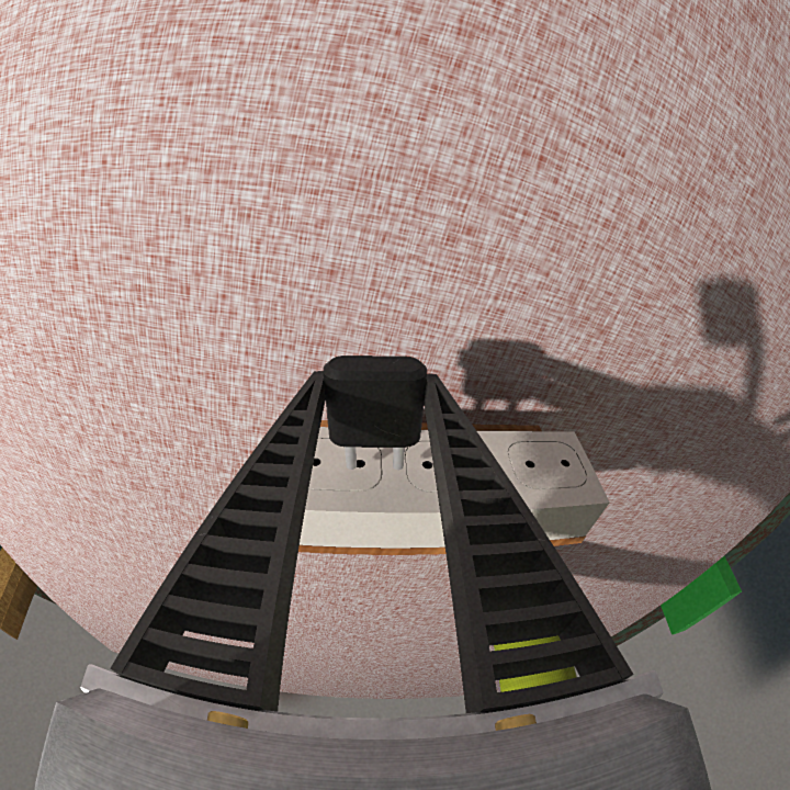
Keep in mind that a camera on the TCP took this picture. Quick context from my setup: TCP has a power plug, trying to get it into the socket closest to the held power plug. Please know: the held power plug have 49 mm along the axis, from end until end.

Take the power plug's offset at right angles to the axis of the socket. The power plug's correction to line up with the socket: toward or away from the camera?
Away
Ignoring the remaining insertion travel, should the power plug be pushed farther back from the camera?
Yes.
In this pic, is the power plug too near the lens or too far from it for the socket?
Too near
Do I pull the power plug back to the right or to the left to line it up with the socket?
left
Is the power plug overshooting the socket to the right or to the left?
right
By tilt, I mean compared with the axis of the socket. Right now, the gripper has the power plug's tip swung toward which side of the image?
Right
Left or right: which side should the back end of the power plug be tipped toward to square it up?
Right
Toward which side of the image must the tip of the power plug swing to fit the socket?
Left
